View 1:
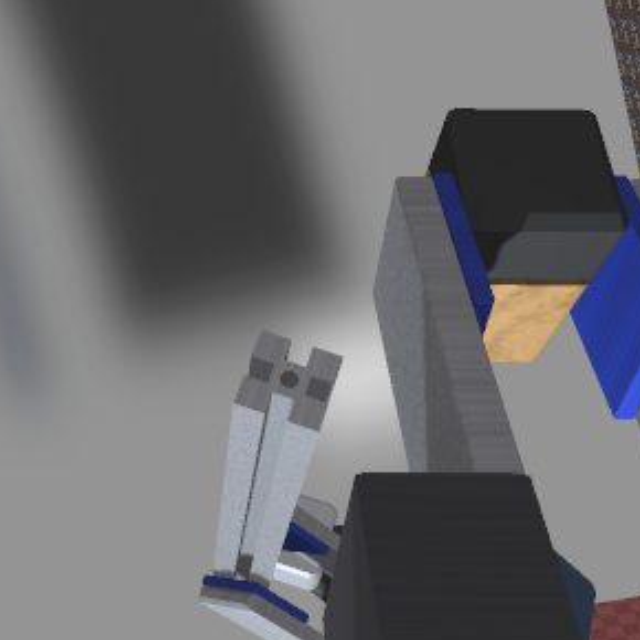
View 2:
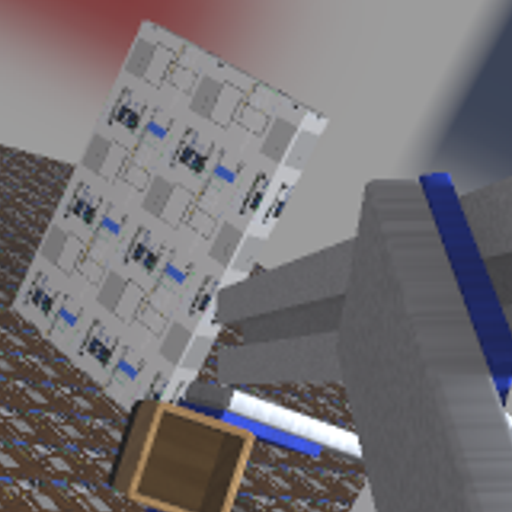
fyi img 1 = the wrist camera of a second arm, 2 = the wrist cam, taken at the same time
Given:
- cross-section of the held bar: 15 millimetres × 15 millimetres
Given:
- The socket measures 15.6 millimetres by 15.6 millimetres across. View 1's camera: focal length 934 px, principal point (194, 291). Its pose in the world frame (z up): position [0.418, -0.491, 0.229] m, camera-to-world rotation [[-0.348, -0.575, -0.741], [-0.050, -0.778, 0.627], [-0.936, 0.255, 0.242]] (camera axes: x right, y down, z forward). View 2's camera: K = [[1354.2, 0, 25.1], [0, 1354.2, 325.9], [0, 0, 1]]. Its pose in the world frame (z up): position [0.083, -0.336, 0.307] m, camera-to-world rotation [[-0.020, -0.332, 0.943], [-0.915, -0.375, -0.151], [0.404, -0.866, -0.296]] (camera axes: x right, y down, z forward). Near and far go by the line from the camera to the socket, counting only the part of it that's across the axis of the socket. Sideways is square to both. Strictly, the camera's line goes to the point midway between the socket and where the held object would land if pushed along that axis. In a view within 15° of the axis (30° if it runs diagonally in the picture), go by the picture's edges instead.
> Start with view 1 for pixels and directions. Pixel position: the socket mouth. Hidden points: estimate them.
(463, 307)
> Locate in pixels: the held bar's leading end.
(289, 379)
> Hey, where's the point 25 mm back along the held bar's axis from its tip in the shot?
(276, 437)
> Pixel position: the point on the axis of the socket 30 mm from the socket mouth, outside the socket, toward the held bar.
(418, 394)
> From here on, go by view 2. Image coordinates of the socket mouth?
(190, 465)
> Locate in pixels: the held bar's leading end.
(262, 336)
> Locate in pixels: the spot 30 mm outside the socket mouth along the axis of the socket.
(223, 476)
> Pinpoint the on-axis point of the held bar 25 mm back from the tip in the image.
(301, 329)
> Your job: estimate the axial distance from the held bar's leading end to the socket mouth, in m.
0.024 m
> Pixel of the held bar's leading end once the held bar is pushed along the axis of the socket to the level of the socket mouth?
(232, 341)
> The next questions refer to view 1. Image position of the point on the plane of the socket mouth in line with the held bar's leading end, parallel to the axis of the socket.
(306, 306)
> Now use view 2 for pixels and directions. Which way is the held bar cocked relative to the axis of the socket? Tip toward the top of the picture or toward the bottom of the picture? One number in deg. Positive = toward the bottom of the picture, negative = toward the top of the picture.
0
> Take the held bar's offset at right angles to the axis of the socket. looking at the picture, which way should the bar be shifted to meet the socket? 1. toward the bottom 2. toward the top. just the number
1
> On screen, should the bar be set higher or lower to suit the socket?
lower
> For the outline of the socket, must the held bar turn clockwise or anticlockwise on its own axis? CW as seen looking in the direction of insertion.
clockwise
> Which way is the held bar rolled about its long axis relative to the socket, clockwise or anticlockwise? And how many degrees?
anticlockwise, 20°
